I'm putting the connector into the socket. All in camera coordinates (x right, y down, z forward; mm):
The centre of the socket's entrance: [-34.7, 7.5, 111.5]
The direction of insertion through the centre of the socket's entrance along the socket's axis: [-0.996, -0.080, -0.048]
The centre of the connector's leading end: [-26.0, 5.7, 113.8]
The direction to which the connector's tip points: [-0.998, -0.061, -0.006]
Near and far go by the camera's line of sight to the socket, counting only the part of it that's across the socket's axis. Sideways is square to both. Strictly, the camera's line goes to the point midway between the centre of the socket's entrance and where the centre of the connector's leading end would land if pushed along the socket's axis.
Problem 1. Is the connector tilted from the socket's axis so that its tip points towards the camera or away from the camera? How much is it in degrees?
Away, 3 degrees
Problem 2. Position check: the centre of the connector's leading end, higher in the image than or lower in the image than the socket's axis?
Higher
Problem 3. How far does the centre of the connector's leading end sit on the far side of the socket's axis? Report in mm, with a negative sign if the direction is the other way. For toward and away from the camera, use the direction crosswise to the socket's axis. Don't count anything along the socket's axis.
+2
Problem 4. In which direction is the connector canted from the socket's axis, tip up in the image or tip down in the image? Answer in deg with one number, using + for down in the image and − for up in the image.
+1
